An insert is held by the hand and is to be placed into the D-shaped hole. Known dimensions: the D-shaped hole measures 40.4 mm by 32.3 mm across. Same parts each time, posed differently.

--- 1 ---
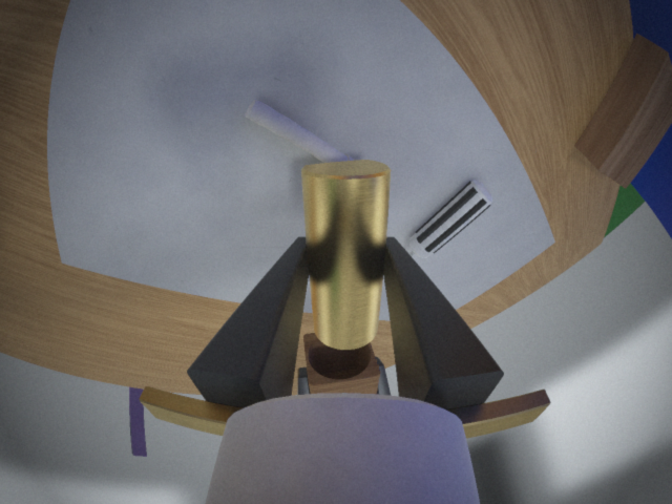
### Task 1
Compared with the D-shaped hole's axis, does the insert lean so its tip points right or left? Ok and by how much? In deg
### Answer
0°
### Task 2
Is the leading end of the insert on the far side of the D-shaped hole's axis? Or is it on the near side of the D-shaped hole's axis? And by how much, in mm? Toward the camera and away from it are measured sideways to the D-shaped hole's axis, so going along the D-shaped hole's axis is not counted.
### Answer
2.3 mm to the far side
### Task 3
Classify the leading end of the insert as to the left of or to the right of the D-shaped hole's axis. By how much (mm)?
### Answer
4.0 mm right
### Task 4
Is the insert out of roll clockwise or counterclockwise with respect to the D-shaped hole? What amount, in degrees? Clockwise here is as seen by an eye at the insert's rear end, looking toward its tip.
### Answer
13° counterclockwise
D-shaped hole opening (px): (339, 353)
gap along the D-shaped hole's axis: 23.0 mm

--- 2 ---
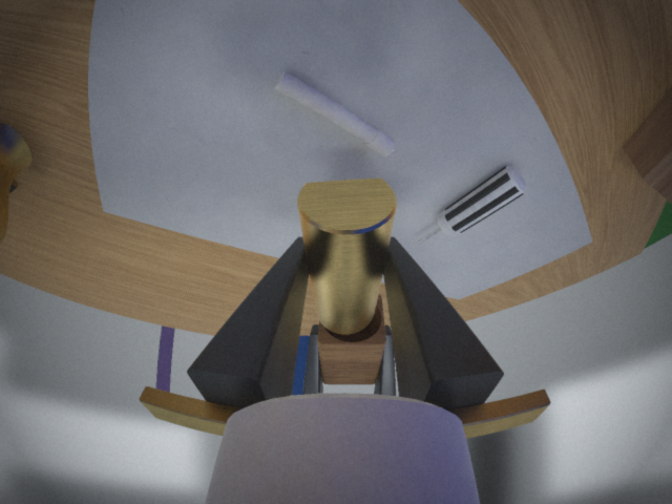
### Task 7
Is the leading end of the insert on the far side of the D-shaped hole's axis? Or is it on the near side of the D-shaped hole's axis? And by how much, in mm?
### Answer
1.0 mm to the near side
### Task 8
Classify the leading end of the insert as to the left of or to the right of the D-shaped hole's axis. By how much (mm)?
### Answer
4.5 mm left
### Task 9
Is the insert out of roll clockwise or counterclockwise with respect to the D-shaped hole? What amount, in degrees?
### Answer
7° counterclockwise
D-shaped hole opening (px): (351, 317)
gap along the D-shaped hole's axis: 10.9 mm

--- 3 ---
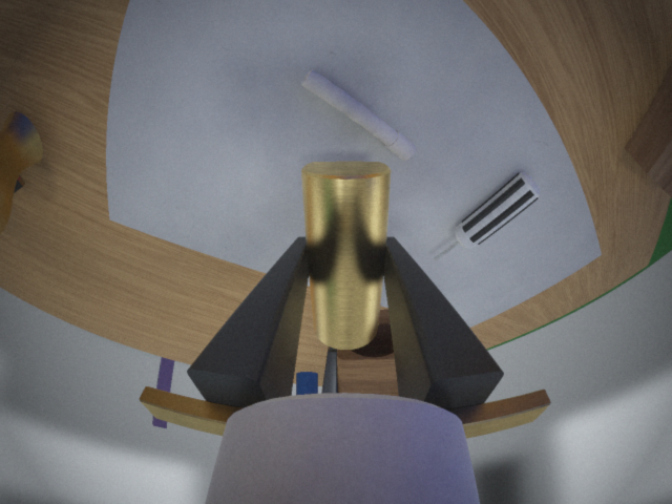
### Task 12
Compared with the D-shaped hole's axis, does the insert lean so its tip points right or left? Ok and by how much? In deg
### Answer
0°
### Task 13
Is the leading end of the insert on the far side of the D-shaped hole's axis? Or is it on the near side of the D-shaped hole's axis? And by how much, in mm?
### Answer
5.8 mm to the near side
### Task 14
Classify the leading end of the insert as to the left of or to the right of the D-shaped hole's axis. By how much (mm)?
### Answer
16.6 mm left
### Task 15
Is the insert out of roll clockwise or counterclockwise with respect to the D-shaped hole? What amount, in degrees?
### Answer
0°
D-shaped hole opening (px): (372, 332)
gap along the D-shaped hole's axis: 10.1 mm

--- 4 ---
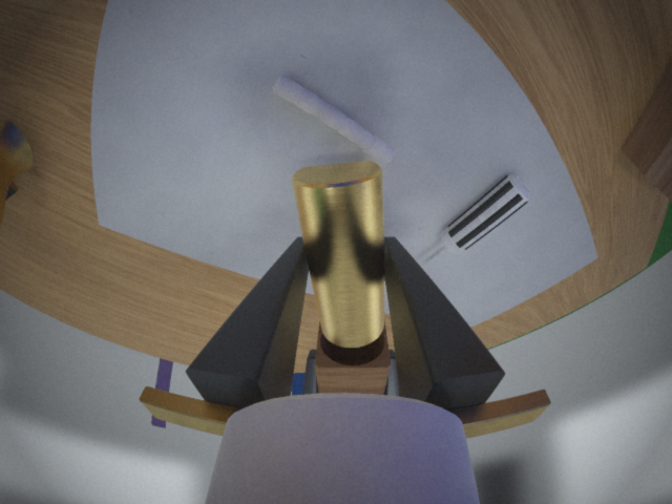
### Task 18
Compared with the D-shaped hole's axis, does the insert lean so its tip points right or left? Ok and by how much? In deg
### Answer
5° right
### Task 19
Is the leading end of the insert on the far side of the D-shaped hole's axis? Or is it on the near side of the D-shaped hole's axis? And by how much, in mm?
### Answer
2.5 mm to the far side
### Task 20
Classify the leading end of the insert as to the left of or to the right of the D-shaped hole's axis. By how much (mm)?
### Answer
0.2 mm left
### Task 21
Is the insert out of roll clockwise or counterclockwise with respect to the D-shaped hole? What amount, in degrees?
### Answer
0°
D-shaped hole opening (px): (352, 339)
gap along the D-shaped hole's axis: 11.8 mm

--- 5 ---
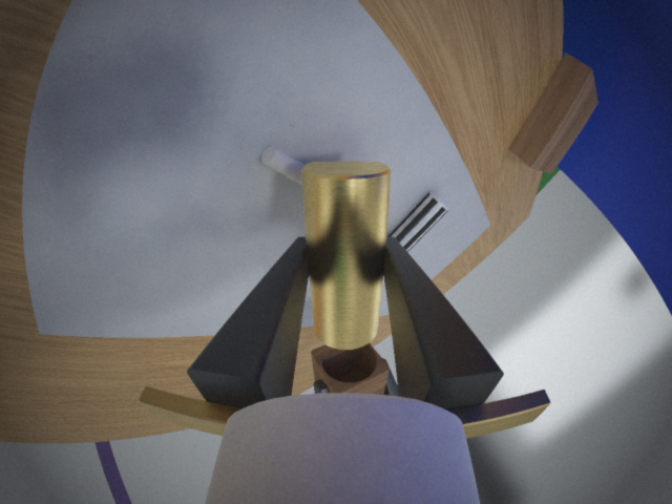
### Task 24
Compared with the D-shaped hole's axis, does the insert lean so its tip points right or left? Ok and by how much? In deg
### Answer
0°
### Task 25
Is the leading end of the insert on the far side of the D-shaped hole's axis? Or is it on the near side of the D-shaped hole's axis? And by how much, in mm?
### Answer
9.3 mm to the near side
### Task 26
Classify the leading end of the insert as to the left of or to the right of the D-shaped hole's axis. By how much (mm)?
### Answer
2.6 mm left
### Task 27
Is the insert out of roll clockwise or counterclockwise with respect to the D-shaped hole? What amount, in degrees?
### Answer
30° clockwise
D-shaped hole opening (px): (349, 359)
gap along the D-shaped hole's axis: 44.8 mm

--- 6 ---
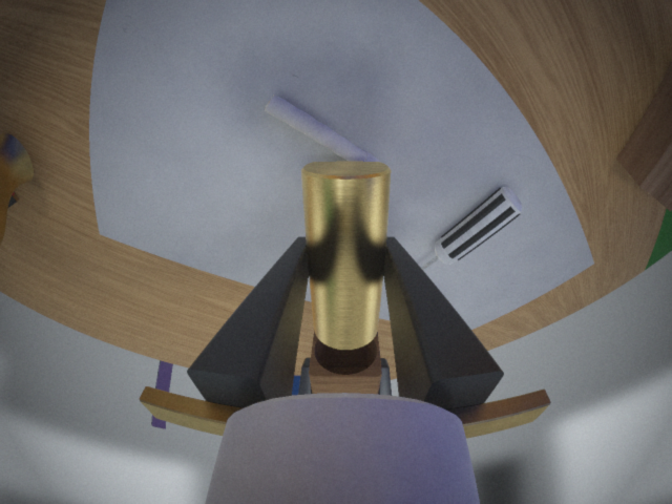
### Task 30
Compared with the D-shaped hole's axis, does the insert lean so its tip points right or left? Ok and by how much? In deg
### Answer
0°
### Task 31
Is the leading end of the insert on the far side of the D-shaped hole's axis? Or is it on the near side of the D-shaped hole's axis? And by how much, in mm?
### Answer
0.0 mm
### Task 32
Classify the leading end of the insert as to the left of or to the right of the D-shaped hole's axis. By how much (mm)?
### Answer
0.0 mm
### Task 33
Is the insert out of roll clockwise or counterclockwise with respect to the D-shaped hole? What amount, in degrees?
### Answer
0°
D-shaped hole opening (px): (345, 349)
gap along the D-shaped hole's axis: 21.2 mm

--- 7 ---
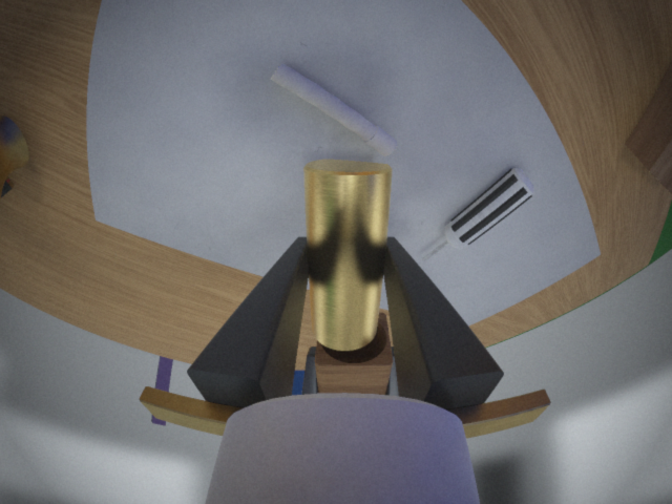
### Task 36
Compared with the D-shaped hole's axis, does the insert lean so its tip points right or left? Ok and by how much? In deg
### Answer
1° left
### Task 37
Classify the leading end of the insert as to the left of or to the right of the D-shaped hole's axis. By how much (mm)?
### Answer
5.6 mm left
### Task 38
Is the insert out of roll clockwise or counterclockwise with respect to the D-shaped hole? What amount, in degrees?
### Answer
22° clockwise
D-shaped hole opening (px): (353, 336)
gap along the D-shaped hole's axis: 7.7 mm

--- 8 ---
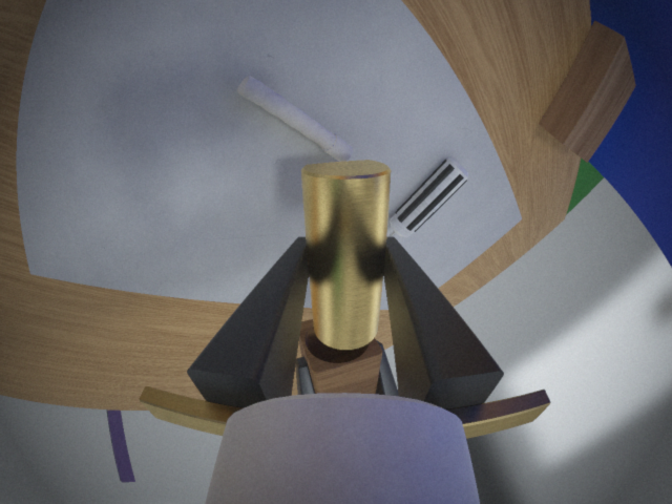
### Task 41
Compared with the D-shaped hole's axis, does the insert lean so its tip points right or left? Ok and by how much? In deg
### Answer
0°
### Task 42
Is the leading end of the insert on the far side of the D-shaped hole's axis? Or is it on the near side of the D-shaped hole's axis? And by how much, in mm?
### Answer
1.9 mm to the near side
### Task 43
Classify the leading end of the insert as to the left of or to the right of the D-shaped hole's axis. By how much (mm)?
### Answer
5.1 mm right
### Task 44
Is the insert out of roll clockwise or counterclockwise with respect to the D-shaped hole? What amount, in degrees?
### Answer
1° clockwise
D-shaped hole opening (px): (337, 337)
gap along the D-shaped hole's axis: 12.0 mm
